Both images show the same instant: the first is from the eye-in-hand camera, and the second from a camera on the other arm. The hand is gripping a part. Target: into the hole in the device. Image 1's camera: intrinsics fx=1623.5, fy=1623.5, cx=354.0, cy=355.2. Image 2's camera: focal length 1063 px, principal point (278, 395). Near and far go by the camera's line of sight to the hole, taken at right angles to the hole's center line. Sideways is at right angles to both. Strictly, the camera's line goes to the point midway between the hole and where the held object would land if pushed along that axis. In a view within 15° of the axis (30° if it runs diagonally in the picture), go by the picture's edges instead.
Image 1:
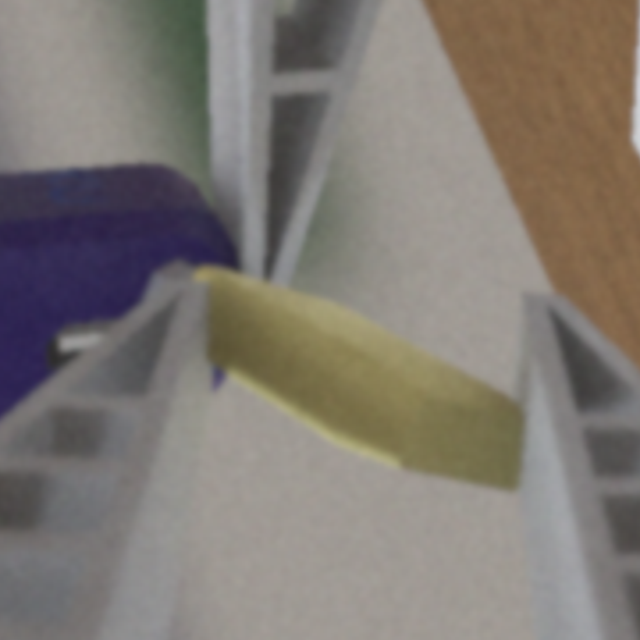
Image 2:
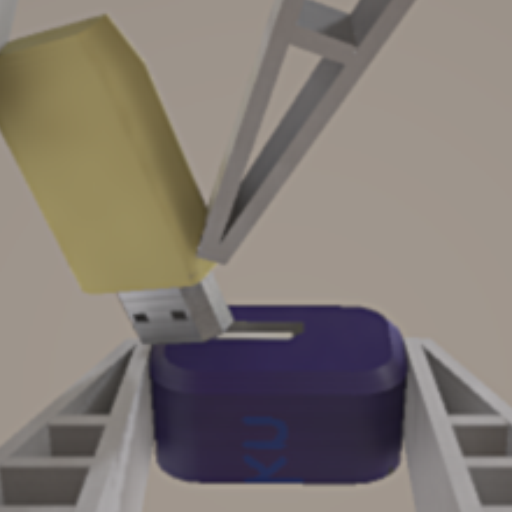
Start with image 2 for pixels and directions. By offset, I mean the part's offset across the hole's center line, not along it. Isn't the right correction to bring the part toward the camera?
No

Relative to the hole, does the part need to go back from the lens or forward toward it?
Back from the lens, 4.8 mm.

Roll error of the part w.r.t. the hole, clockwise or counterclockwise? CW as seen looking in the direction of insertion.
Clockwise

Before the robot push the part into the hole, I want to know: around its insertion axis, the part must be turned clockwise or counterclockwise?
Counterclockwise

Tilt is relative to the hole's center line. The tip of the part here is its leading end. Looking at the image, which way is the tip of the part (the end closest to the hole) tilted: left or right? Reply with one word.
right

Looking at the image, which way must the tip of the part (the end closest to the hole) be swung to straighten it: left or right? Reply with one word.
left

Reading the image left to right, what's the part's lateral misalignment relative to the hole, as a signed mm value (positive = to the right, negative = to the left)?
-9.1 mm

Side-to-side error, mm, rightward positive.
-9.1 mm

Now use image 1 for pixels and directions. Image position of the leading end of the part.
(206, 291)

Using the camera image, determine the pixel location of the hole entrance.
(117, 341)

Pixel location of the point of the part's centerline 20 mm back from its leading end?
(328, 361)

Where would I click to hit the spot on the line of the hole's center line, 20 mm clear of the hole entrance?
(159, 433)

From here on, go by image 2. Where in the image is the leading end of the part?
(181, 334)

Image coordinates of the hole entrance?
(250, 330)

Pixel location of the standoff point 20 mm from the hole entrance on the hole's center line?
(248, 187)

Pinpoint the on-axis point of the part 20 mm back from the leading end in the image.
(117, 196)

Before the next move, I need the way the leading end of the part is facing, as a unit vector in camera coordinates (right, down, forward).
[0.34, 0.80, 0.50]

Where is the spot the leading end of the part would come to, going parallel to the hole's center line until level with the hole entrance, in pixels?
(182, 349)

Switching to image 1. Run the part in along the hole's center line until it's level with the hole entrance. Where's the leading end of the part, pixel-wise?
(201, 282)

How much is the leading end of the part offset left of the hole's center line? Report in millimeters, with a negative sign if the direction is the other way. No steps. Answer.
-10.1

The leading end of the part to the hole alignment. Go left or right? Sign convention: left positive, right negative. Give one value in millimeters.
10.1
